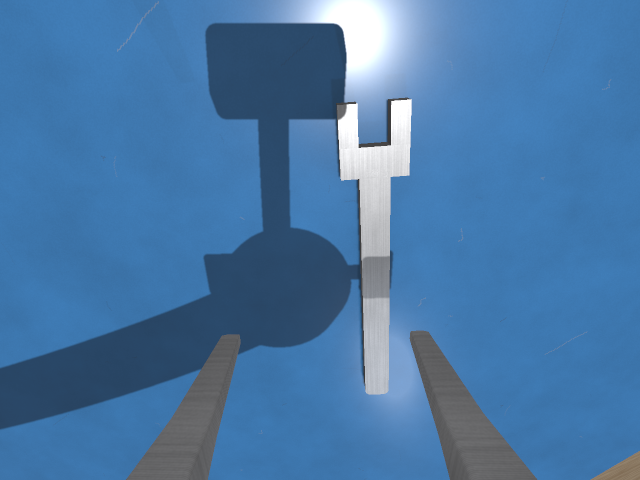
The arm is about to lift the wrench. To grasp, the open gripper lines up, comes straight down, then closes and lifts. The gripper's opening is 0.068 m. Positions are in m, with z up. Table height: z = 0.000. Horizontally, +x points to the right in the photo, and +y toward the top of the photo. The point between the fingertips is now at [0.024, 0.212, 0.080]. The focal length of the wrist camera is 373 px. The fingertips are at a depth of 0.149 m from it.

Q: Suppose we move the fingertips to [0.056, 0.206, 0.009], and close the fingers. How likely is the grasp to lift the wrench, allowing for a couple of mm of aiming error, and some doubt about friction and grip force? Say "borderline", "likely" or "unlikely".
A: borderline
